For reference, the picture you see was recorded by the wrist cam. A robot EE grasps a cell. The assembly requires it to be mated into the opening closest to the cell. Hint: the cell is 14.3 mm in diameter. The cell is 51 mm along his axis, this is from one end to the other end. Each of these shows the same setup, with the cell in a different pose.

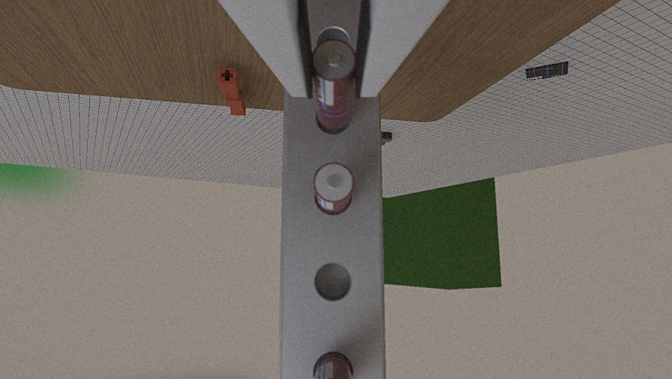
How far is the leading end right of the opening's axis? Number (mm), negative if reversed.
0.3
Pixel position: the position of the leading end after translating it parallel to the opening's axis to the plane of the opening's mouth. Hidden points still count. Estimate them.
(333, 117)
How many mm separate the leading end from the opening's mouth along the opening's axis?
4.3 mm

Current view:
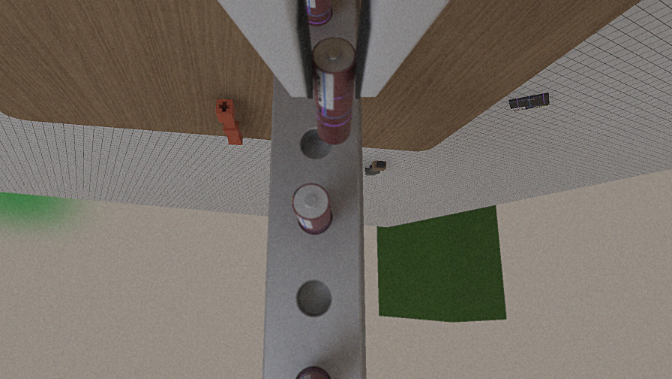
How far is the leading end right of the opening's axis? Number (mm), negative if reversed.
8.6
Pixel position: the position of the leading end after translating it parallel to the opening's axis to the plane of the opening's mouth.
(334, 145)
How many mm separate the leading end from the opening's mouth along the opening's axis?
19.7 mm

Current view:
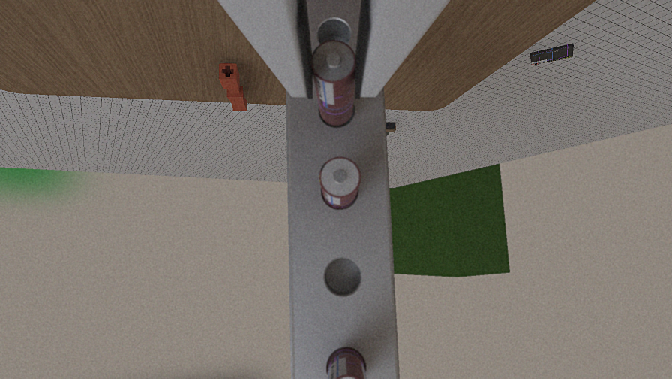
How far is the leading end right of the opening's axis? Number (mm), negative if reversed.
-0.2
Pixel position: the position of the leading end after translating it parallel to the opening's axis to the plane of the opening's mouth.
(336, 110)
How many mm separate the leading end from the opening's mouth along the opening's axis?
1.3 mm

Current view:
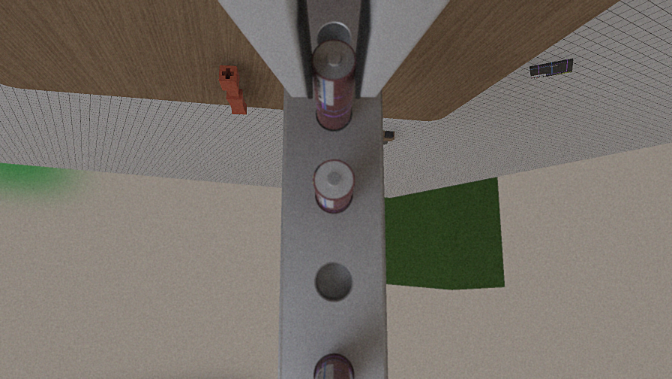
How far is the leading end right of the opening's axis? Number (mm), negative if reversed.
-0.1
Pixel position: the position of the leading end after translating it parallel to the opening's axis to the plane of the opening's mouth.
(333, 114)
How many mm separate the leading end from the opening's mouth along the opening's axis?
0.6 mm

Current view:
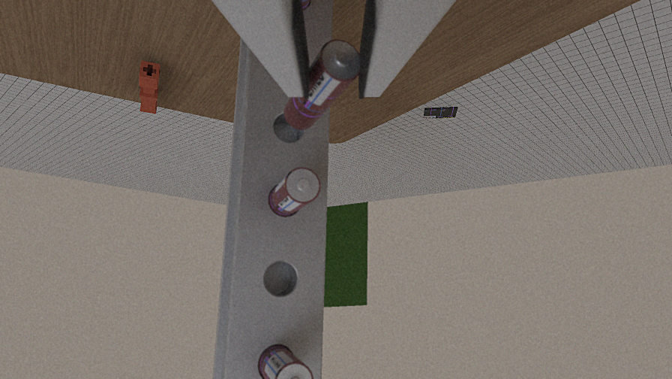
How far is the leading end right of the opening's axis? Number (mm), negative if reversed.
-0.2
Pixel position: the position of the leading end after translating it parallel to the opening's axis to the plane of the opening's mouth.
(288, 131)
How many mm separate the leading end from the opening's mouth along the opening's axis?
23.8 mm
